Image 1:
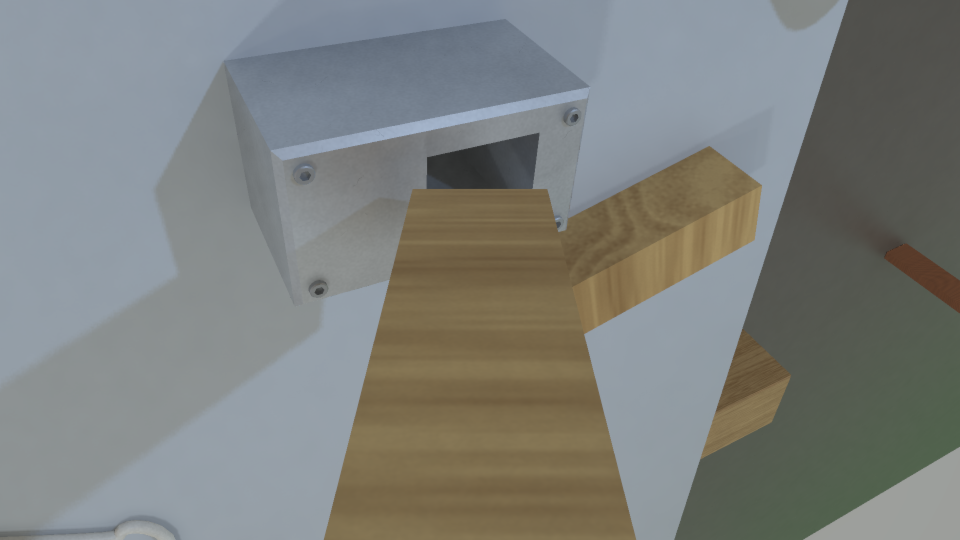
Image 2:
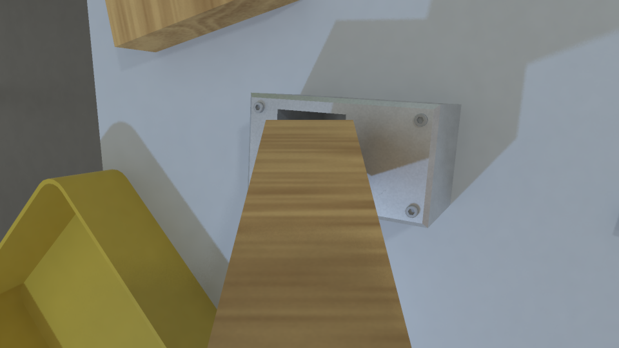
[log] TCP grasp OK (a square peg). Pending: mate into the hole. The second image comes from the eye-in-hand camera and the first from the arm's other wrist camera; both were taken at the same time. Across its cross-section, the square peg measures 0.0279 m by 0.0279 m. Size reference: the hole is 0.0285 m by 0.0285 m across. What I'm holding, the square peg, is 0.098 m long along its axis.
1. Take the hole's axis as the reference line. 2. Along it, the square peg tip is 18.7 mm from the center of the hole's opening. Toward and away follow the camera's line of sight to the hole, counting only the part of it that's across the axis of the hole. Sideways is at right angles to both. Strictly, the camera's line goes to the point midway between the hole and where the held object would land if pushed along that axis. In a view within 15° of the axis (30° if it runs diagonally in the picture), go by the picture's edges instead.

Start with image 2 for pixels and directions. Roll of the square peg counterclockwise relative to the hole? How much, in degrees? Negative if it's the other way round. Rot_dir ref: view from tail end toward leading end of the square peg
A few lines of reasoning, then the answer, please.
Across its leading end, its midline runs from (267, 159) to (351, 159)
Matched to the hole, that would run from (267, 160) to (351, 159)
So it's rolled about 1° clockwise
Answer: -1
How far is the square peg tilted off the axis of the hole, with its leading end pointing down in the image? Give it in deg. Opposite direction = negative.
-23
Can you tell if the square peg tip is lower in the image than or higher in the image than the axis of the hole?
Lower
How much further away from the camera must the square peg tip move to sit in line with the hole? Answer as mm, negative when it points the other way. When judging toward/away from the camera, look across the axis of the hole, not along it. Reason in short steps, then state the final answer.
Image 2: leading end at (309, 159), hole at (308, 149)
Image 1: leading end at (479, 250), hole at (481, 196)
Let g be the gap along the axis, d the offset away from image 2's camera, and s the offset downward in image 2
s ≈ 3.5 mm
In image 2 it looks 0.3 mm out along the axis: 0.46 g + 0.89 d - 0.02 s = 0.3
In image 1 it looks 8.7 mm out along the axis: 0.7 g + 0.22 d - 0.68 s = 8.7
Solving: g = 18.7 mm, d = -9.3 mm
Answer: 9.3
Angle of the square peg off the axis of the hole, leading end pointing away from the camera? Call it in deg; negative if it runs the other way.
22
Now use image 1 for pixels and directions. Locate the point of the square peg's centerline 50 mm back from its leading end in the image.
(479, 384)
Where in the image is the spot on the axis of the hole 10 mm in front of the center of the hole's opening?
(501, 220)
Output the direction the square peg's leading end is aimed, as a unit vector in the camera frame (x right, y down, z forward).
[0.00, -0.43, 0.90]
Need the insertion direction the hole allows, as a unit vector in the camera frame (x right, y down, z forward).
[-0.45, -0.61, 0.66]
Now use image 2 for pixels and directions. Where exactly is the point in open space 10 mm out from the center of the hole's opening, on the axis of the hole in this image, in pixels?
(295, 152)
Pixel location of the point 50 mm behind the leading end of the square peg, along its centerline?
(309, 245)
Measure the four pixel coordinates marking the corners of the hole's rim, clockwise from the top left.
(277, 109), (346, 114), (340, 192), (274, 181)
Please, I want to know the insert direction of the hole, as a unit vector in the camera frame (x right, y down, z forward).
[0.45, -0.13, 0.88]
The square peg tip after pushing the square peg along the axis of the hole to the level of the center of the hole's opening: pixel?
(332, 154)
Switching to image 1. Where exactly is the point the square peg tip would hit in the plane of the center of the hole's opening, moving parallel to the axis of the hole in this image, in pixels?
(443, 203)
